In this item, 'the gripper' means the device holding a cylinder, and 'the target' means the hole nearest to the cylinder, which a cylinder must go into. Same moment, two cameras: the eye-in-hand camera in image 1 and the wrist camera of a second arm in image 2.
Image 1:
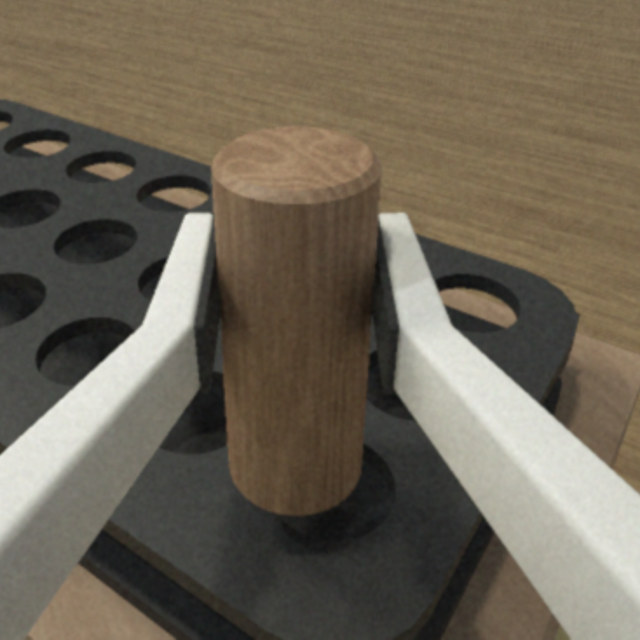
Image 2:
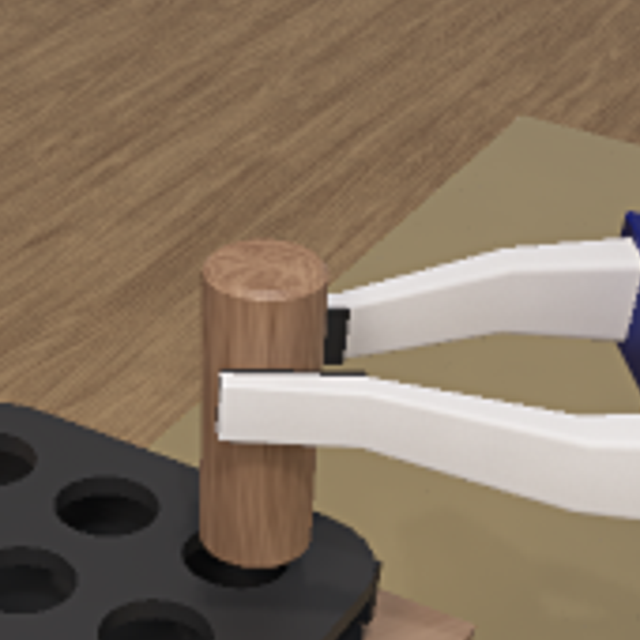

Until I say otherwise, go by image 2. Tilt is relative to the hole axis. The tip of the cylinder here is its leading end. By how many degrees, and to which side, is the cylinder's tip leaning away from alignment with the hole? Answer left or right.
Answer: 2 degrees, right

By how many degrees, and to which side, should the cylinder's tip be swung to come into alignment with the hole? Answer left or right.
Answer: 2 degrees, left

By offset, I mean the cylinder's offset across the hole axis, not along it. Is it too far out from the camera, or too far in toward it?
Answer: Too far in toward the camera, 6 mm.

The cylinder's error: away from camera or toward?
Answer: Toward the camera.

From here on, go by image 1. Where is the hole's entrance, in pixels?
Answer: x=331, y=484

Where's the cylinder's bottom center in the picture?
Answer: x=295, y=464

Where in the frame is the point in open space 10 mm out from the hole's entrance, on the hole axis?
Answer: x=333, y=444

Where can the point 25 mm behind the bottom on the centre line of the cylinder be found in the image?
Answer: x=295, y=344

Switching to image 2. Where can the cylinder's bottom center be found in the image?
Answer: x=255, y=539

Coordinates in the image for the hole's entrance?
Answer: x=235, y=555

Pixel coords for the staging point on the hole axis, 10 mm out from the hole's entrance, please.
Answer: x=239, y=512

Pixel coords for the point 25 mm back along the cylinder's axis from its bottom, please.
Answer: x=259, y=424

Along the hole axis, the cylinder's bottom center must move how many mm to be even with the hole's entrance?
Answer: 8 mm

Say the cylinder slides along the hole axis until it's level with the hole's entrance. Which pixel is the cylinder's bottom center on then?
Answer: x=252, y=574

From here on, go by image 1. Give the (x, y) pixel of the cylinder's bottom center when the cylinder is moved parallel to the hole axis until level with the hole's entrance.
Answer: x=295, y=497
